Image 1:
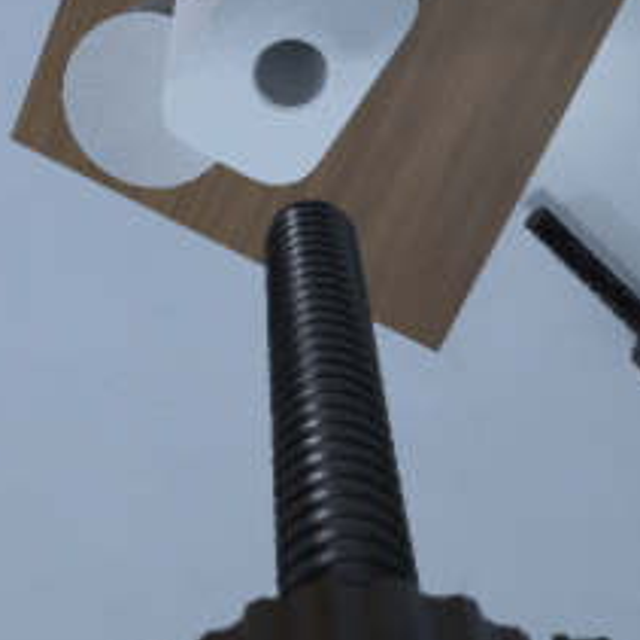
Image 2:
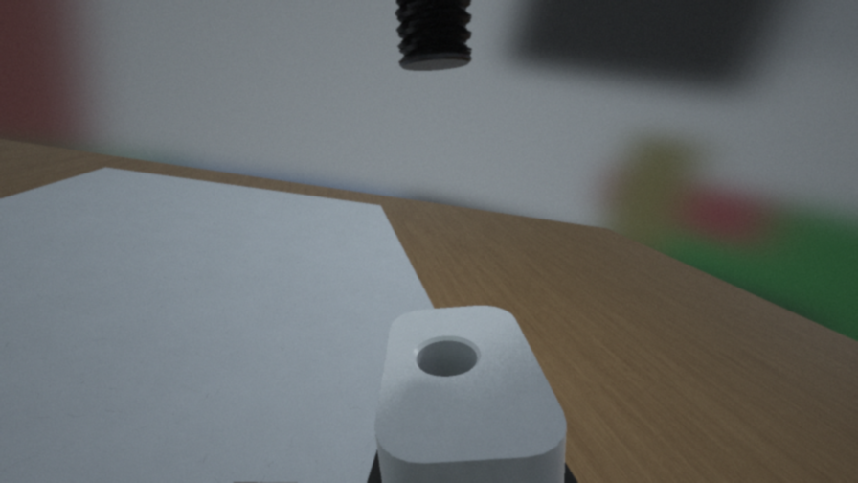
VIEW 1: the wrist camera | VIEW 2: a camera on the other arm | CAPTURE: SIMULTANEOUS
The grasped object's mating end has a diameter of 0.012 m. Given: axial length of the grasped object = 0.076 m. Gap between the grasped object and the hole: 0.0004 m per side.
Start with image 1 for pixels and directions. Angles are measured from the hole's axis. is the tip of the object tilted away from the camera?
yes

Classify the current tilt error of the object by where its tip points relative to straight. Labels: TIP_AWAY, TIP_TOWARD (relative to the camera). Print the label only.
TIP_AWAY

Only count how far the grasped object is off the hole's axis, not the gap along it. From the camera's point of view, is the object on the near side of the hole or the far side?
The near side.
